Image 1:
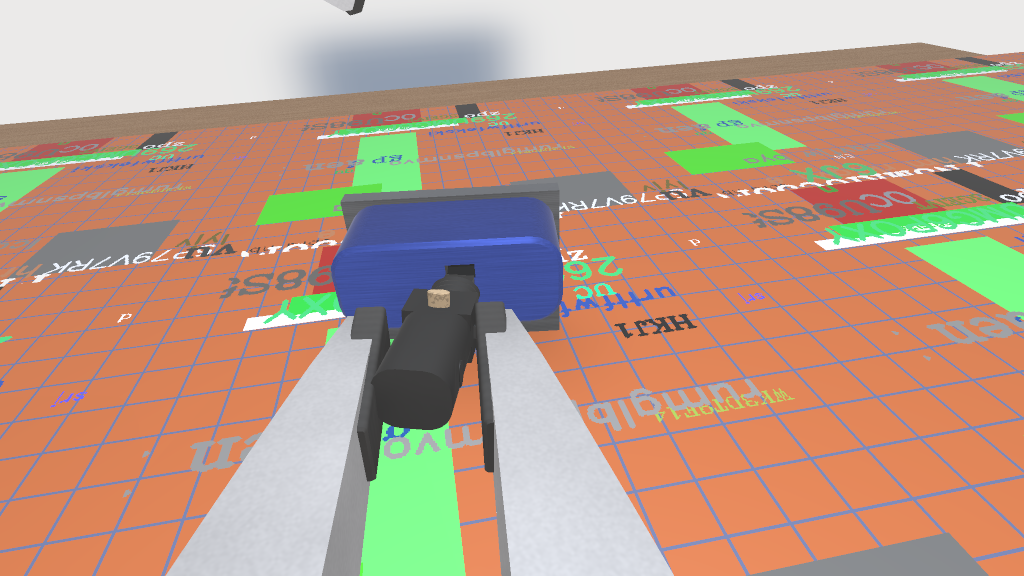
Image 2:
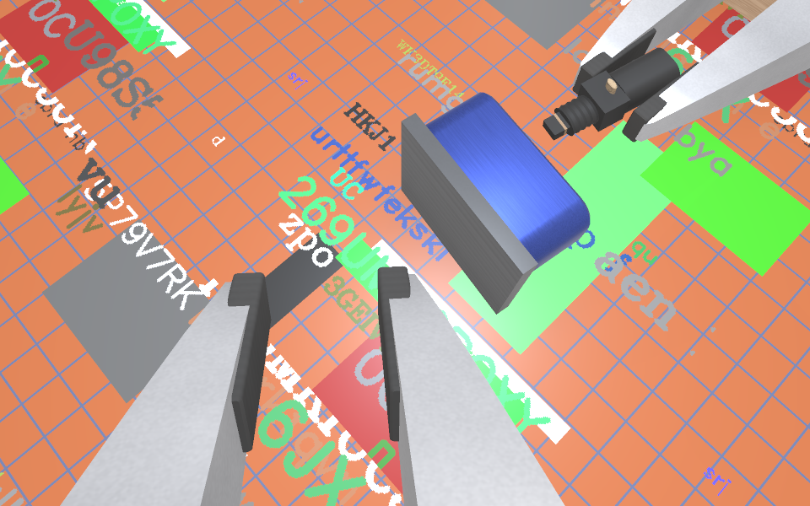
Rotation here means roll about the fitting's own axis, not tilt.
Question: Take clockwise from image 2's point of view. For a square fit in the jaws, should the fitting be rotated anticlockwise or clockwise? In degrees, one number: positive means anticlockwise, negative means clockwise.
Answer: -1

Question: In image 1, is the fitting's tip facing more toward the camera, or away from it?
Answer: Away

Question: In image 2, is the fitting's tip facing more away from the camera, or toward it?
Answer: Toward

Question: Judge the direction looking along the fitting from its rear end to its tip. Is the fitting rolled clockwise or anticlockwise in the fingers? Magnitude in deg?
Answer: Clockwise, 1°
